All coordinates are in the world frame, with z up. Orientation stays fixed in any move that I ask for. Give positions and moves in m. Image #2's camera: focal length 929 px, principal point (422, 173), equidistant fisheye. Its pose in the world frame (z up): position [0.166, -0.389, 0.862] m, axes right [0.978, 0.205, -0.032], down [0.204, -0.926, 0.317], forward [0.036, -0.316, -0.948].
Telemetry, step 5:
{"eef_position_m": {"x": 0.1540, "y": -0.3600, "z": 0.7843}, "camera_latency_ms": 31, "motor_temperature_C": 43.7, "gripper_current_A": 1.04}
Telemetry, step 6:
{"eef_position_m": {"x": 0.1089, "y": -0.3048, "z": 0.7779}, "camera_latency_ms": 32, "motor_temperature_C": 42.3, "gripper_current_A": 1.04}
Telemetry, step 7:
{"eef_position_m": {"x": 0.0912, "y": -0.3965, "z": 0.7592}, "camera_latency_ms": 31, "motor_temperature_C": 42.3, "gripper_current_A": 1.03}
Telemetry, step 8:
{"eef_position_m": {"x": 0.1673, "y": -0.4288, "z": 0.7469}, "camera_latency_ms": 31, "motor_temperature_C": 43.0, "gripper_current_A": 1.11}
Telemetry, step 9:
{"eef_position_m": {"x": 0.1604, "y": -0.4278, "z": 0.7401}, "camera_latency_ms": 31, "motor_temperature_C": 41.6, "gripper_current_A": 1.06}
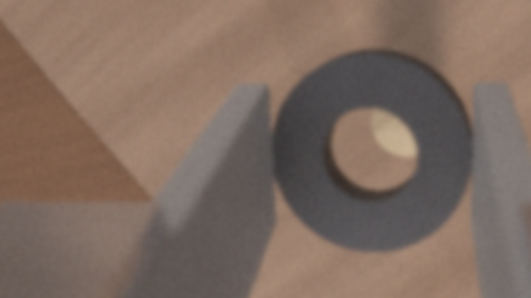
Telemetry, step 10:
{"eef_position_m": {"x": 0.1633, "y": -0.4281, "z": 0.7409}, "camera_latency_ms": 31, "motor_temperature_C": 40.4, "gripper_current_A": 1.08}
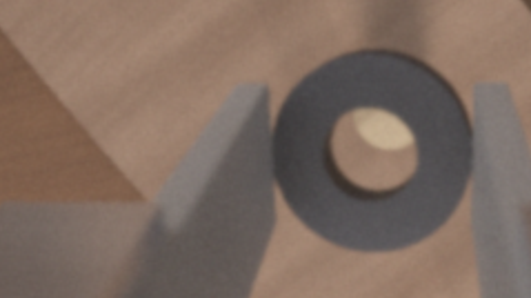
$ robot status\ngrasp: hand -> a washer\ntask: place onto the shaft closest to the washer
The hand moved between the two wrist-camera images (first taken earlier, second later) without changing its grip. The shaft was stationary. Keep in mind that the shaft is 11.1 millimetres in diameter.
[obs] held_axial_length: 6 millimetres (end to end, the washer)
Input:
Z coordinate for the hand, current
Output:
0.7409
